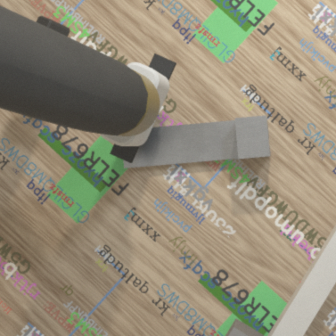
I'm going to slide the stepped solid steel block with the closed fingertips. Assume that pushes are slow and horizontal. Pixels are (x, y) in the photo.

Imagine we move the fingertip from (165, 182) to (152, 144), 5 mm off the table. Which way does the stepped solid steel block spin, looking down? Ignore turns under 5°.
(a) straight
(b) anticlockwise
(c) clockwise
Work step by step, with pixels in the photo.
In the photo, it goes mostly up.
The center of mass is at (220, 140).
The push's line passes left of the center of mass.
Pushing up, left of the center of mass, turns it clockwise.
Answer: c
